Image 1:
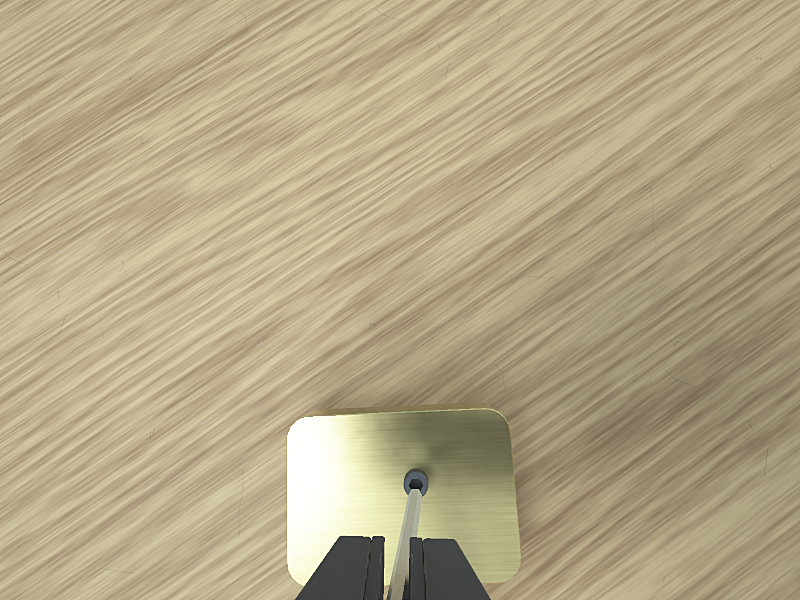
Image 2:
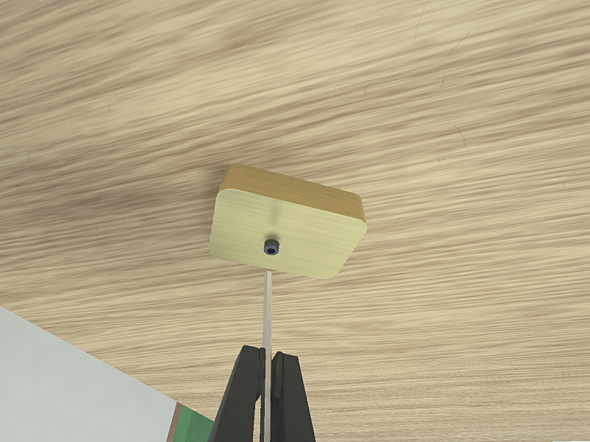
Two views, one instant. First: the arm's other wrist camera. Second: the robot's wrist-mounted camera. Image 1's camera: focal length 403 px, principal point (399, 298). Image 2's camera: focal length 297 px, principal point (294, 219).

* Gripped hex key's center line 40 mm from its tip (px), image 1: (399, 588)
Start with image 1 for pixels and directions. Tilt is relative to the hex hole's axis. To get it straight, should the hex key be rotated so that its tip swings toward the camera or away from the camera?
Away from the camera
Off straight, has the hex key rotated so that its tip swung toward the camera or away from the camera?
Toward the camera
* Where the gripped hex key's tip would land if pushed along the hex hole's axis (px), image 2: (270, 252)
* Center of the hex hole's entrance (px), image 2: (271, 251)
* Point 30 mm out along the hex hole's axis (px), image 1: (413, 524)
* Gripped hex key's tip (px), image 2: (268, 272)
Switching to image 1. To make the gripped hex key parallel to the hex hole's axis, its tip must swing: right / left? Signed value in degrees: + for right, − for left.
-3
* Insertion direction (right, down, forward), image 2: [0.02, -0.70, 0.71]
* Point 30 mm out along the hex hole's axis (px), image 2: (265, 305)
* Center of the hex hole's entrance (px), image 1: (415, 485)
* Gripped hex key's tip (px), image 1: (415, 494)
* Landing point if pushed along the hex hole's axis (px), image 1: (416, 481)
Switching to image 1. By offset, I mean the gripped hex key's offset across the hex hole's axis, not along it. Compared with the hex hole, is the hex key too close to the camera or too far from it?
Too close
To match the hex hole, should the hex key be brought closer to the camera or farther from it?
Farther
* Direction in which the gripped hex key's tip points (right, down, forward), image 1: [0.11, 0.08, 0.99]
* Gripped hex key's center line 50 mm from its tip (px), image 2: (266, 387)
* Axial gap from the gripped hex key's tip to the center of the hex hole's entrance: 12.4 mm
